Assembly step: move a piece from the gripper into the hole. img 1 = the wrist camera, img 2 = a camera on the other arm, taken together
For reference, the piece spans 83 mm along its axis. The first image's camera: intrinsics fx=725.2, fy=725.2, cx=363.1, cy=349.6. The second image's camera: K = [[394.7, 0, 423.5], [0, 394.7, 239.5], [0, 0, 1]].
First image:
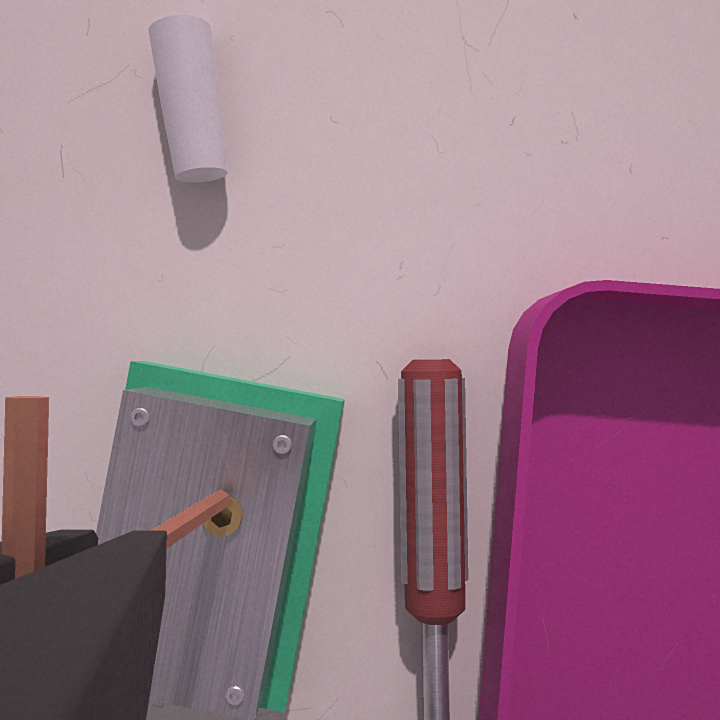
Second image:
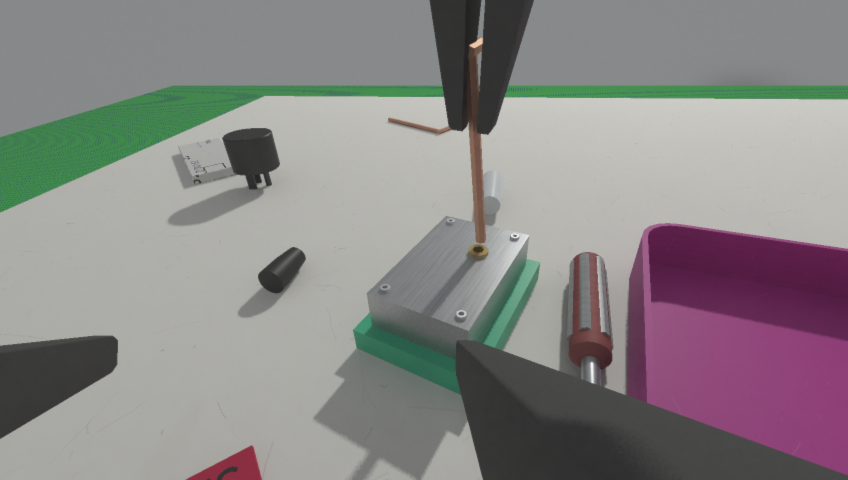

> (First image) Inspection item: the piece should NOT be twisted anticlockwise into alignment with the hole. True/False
True
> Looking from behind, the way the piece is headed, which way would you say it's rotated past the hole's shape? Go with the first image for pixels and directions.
Counterclockwise.
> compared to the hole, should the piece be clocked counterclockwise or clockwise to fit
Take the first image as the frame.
clockwise
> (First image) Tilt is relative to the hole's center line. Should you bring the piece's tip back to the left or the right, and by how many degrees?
The left, 5°
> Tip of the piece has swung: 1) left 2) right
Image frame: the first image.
2
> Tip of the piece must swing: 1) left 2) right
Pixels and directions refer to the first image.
1
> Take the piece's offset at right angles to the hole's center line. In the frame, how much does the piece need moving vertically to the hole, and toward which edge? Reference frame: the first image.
4.4 mm, toward the bottom edge
